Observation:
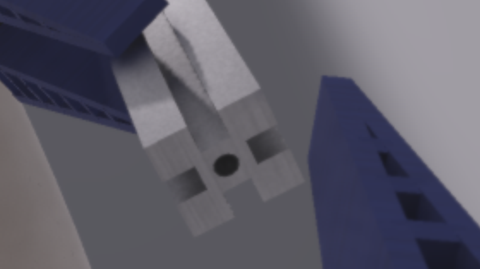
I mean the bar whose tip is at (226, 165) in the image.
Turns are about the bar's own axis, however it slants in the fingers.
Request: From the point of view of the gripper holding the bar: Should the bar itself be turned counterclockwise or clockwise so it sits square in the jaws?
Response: Clockwise
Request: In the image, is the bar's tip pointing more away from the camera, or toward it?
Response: Toward
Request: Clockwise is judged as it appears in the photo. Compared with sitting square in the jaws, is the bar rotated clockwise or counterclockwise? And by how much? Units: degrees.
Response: Clockwise, 11°
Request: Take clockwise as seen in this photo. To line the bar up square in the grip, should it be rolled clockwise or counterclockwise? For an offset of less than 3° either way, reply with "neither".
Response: Counterclockwise
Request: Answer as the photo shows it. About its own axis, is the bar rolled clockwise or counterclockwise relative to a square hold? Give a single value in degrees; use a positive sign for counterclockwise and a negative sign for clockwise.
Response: -11
